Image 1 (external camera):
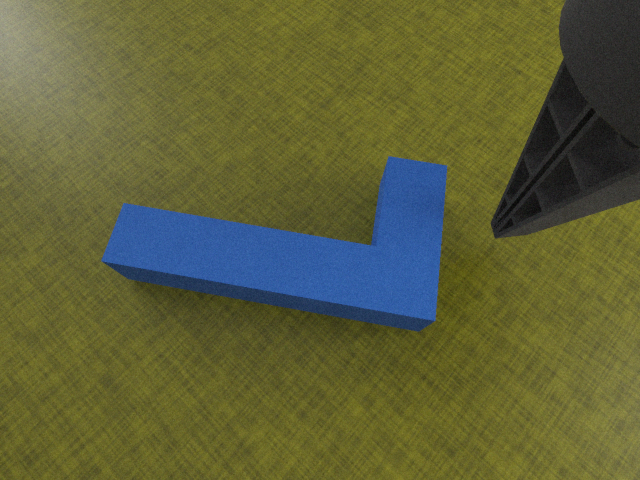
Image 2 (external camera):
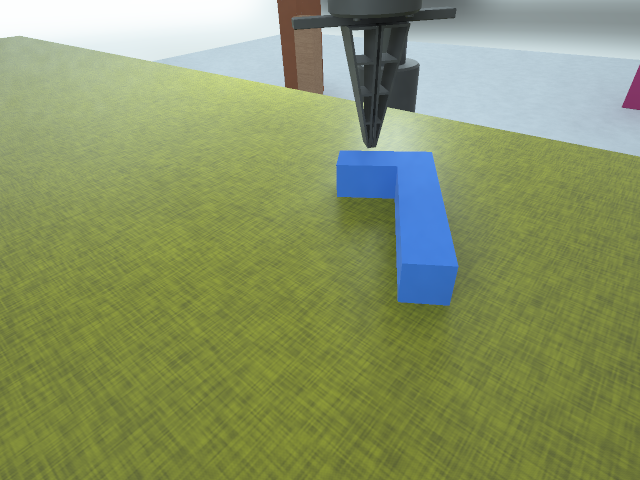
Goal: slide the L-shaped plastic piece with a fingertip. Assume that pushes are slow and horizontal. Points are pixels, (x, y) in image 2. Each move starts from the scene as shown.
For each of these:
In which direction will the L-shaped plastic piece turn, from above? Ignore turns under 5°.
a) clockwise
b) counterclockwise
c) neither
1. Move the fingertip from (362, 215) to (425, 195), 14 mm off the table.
b
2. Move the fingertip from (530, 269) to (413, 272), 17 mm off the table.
a
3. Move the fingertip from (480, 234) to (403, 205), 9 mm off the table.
c
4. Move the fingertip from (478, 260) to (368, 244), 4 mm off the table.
a
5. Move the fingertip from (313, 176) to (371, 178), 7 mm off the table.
a
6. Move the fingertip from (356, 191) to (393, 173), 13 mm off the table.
a
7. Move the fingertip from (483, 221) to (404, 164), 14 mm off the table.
b
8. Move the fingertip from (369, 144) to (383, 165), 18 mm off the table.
c
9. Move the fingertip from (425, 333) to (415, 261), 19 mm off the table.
c
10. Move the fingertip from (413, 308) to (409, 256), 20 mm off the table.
c
